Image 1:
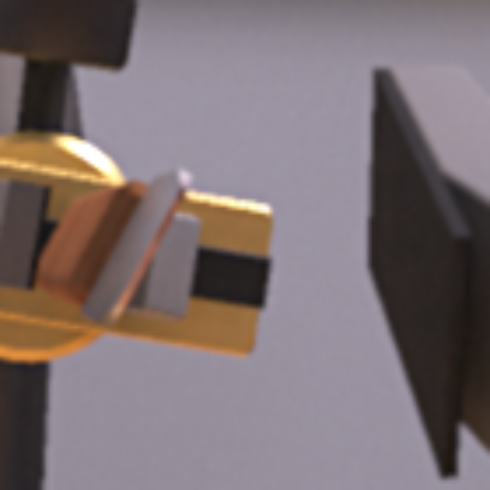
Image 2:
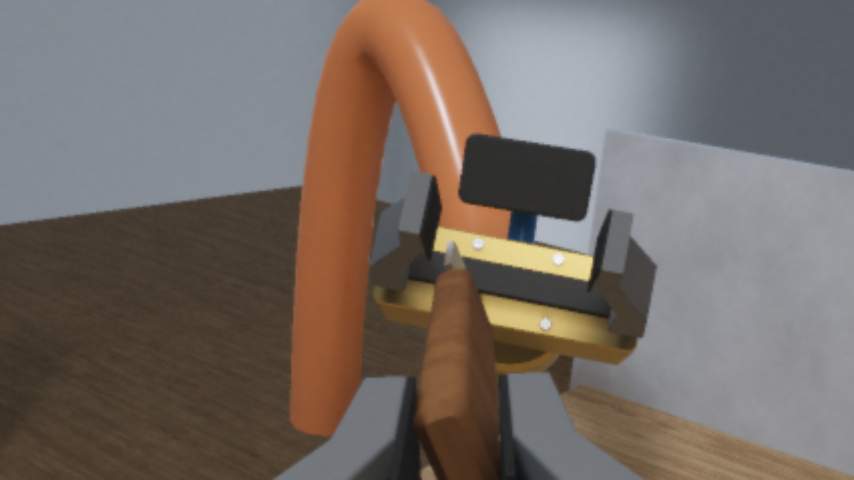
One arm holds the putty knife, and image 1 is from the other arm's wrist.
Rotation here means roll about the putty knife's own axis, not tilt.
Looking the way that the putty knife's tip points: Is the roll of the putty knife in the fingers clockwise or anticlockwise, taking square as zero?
Anticlockwise
